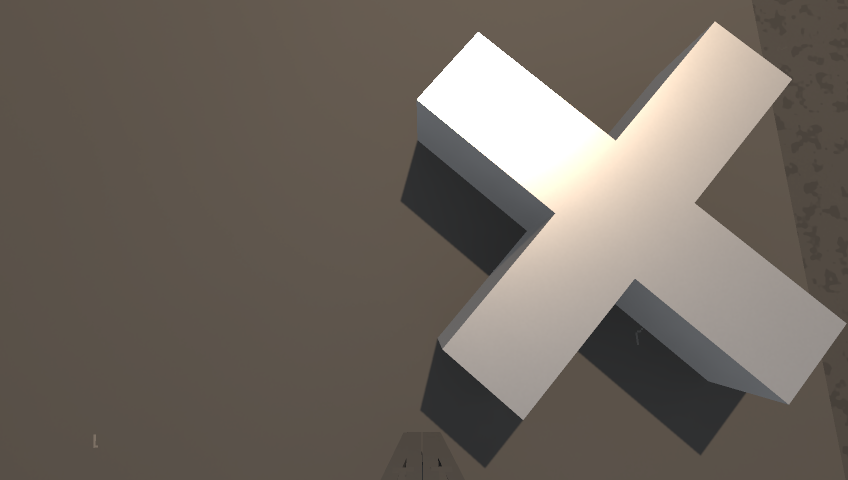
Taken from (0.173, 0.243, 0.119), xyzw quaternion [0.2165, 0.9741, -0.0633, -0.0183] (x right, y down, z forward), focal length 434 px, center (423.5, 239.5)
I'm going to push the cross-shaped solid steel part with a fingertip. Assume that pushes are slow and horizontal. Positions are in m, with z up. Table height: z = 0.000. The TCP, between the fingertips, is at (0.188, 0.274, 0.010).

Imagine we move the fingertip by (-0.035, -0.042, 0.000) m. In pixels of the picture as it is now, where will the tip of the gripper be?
(475, 226)

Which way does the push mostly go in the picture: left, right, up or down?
up

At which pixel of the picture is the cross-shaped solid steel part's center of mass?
(601, 218)

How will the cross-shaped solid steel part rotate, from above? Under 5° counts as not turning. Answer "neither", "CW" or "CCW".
CW
